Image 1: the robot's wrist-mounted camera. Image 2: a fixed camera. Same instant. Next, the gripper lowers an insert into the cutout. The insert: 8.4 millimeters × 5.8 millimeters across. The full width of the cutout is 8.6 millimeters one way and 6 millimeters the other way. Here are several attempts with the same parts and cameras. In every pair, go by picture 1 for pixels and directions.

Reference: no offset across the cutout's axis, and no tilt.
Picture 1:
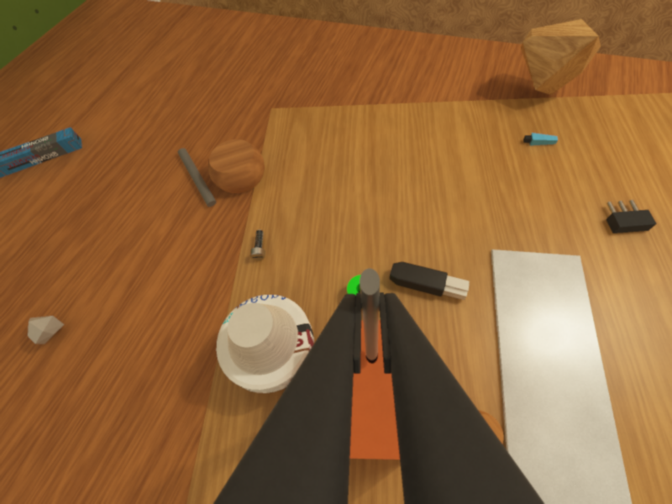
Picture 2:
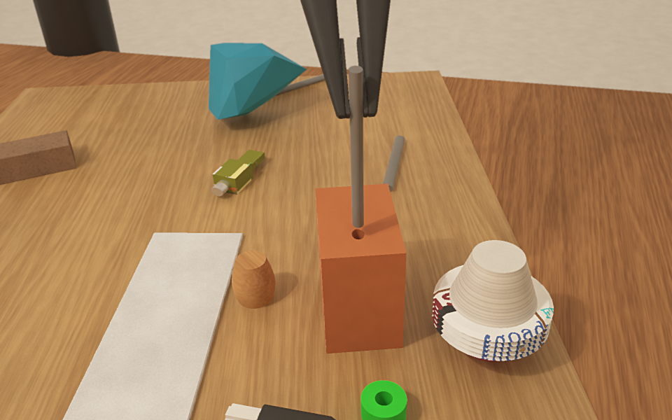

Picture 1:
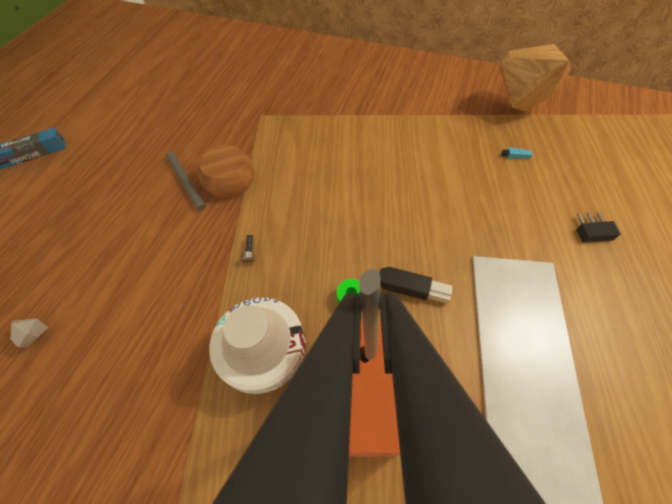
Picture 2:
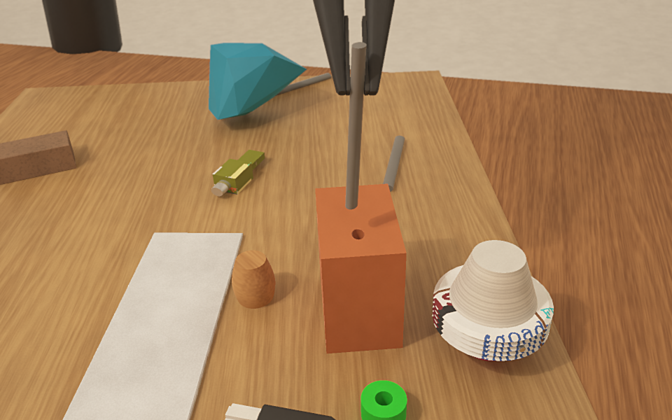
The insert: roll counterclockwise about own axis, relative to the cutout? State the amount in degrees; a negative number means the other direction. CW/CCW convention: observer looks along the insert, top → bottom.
-22
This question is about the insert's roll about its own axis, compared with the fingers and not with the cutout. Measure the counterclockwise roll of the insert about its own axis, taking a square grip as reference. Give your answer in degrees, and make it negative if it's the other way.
-20
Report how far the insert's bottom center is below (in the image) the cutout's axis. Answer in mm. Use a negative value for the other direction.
3
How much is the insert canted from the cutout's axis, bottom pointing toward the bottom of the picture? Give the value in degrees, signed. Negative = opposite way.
-1
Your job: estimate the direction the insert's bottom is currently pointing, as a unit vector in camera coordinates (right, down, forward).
[0.09, 0.49, 0.86]

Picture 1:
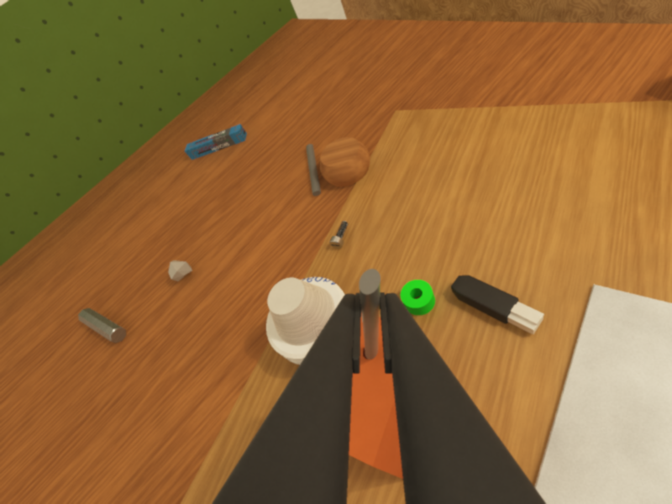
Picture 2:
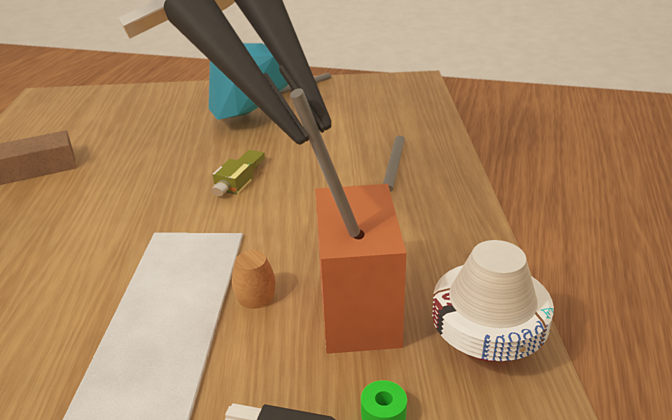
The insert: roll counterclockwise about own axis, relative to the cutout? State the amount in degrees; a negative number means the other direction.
0
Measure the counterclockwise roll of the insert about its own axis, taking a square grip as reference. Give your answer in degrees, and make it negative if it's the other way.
-22
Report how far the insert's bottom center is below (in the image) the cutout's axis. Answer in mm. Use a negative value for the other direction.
1
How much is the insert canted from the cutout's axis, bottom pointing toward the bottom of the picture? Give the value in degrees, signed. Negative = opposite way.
-7
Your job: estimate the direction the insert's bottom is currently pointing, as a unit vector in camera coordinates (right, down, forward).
[0.09, 0.49, 0.86]

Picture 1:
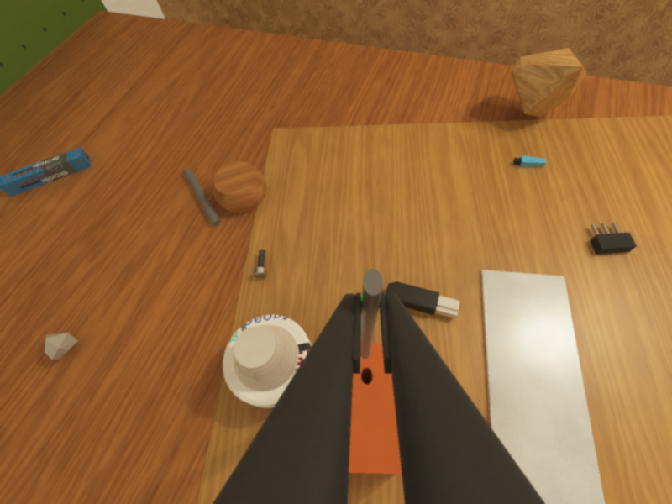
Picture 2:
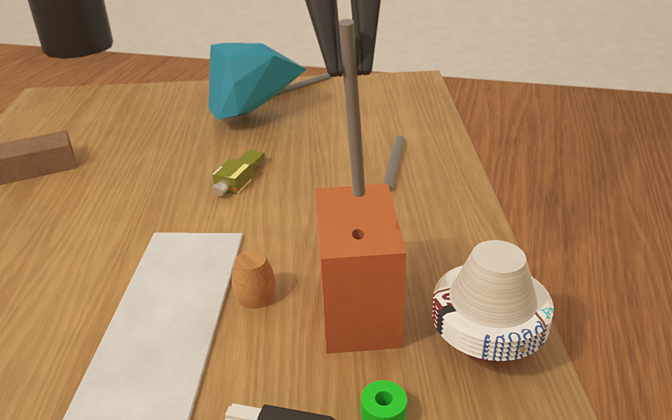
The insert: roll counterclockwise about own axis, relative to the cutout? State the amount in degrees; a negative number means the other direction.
0
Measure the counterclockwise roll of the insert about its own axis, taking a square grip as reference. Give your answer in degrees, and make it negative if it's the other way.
0
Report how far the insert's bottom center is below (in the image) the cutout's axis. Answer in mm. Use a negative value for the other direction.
-7
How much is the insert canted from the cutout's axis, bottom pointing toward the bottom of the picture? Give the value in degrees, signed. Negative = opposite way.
0
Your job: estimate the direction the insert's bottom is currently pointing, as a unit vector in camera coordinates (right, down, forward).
[0.04, 0.49, 0.87]
